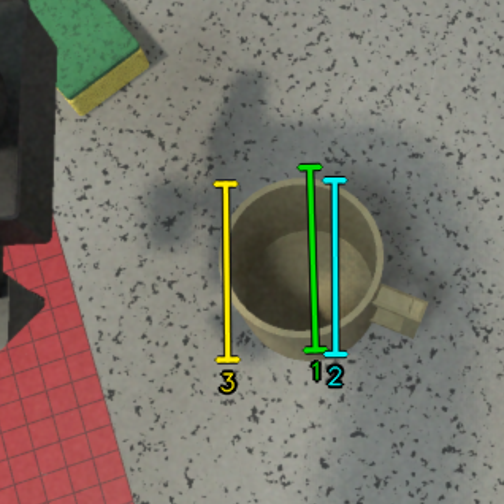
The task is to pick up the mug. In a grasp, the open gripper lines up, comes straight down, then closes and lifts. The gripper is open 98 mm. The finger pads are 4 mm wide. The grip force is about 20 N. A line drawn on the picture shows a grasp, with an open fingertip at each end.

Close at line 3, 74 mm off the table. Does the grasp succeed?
No
